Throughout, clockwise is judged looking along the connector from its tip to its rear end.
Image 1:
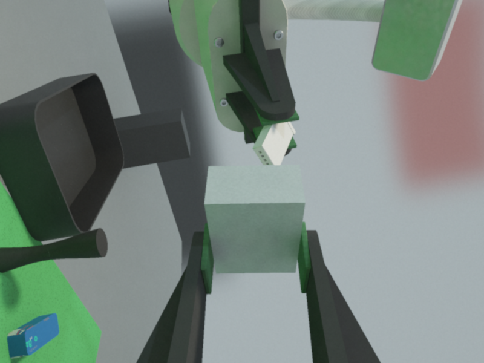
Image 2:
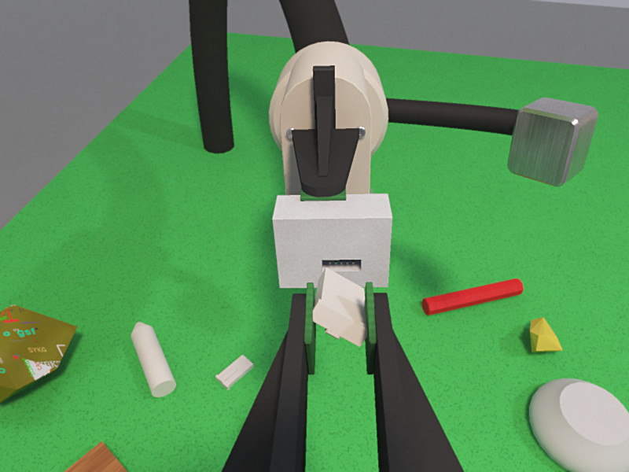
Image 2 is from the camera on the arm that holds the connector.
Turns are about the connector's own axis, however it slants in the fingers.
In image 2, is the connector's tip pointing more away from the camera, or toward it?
Away

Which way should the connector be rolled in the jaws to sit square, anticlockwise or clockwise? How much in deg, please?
31 deg clockwise
